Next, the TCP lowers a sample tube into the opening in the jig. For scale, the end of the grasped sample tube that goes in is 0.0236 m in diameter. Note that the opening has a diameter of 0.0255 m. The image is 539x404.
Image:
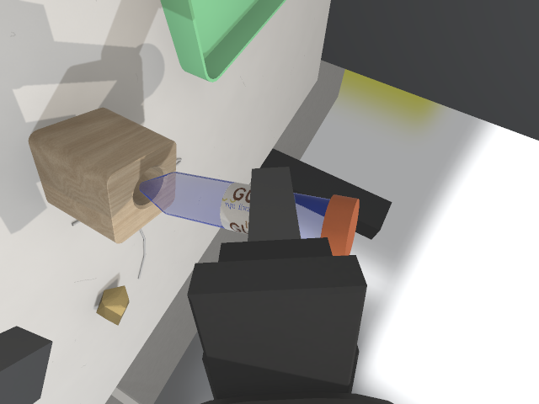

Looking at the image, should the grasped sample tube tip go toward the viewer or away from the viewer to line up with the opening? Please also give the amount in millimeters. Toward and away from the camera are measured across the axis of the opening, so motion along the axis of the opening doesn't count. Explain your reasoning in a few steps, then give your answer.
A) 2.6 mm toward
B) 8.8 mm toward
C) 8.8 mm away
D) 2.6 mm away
Tip at (143, 187), opening at (151, 187)
Gap along the axis ≈ 1.0 mm
Pushed straight in, it lands at (141, 186)
Its miss has a component of 8.7 px toward the viewer
Scale that way ≈ 0.99 px/mm
Offset = 8.7 / 0.99 = 8.8 mm
Final answer: C

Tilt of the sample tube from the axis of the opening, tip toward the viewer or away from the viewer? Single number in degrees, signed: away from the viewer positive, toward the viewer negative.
12

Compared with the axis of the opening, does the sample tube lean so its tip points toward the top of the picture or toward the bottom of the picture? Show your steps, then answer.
Tip at (143, 187)
50 mm back along its center line: (219, 203)
If it were straight, that would be at (218, 227)
The difference has a component of 21.4 px toward the top of the picture
At about 1.95 px/mm, that's 21.4 / 1.95 = 11.0 mm
Its rear end leans asin(11.0 / 50) = 13° that way, so its tip points toward the bottom of the picture
Final answer: down

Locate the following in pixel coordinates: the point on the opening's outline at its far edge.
(161, 192)

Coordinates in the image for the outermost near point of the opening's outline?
(139, 181)

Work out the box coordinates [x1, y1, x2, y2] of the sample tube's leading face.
[139, 181, 147, 192]

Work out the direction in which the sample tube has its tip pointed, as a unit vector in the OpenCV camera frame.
[-0.92, -0.18, 0.36]

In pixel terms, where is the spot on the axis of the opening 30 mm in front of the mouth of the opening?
(193, 209)
